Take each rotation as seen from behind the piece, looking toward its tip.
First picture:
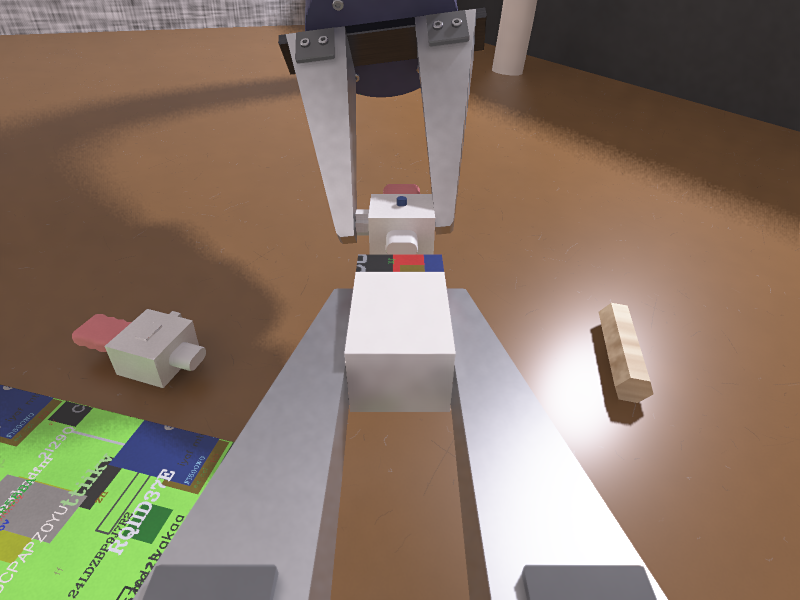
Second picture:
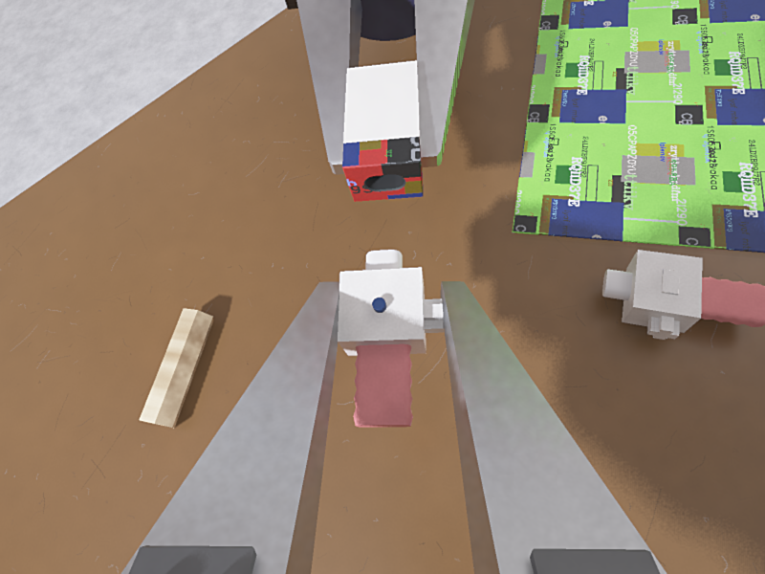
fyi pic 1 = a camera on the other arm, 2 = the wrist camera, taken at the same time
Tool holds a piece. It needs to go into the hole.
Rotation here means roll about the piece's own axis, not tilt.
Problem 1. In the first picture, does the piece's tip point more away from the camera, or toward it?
toward
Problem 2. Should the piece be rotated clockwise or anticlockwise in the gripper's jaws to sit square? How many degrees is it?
6.6° clockwise
